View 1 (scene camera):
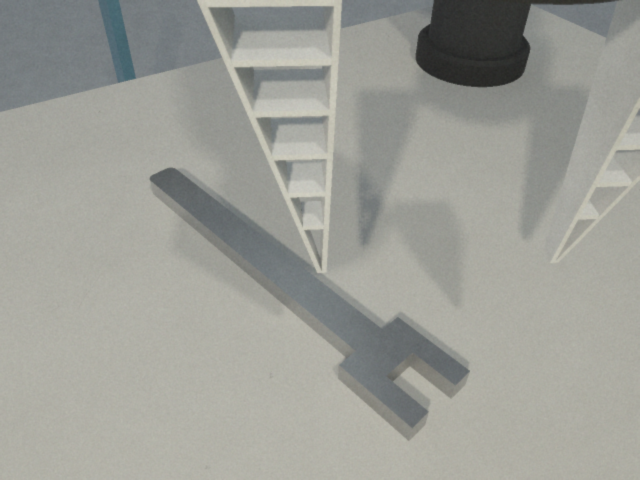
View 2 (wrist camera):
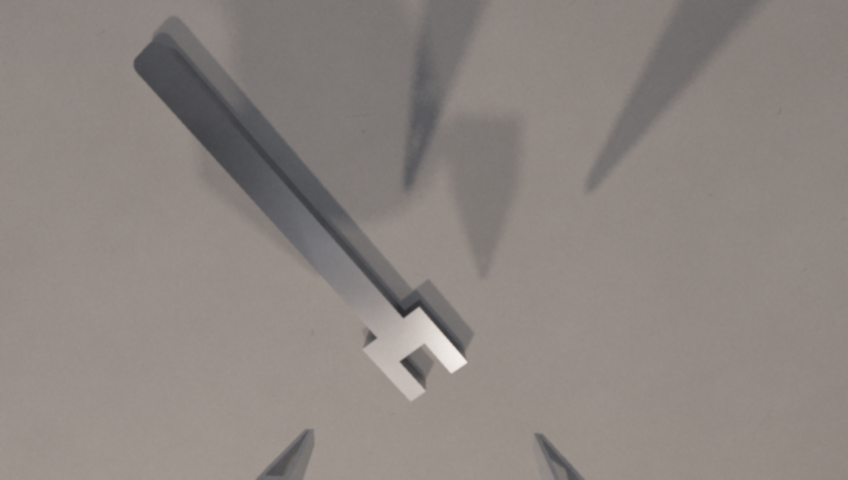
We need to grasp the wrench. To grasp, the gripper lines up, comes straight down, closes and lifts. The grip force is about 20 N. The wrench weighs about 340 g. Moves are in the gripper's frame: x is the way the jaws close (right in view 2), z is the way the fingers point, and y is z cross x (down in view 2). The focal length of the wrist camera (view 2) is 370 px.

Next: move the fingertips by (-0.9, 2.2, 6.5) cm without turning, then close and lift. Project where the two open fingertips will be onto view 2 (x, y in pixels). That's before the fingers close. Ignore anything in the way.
(335, 382) and (480, 385)

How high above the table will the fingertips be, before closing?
0.6 cm

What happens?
It swings in the fingers, since they grip too far from its center of mass.

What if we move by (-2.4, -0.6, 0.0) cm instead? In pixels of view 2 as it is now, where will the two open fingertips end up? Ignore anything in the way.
(246, 421) and (466, 425)

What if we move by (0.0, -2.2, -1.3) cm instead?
(298, 407) and (549, 412)
